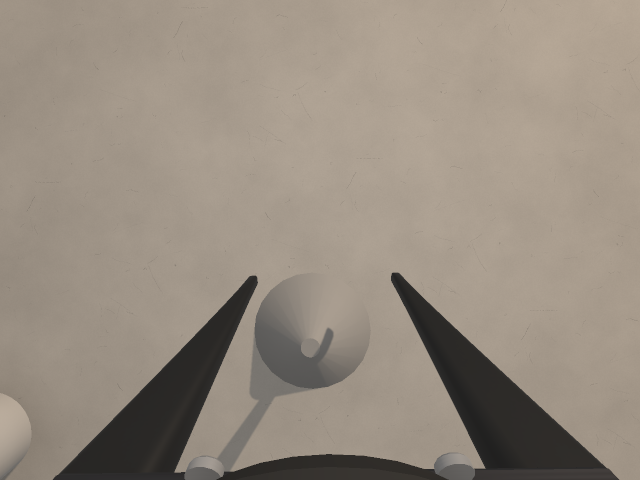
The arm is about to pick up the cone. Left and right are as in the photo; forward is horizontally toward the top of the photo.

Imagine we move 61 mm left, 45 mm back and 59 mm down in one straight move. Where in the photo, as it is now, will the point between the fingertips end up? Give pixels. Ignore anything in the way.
(241, 326)

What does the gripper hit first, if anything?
The cone
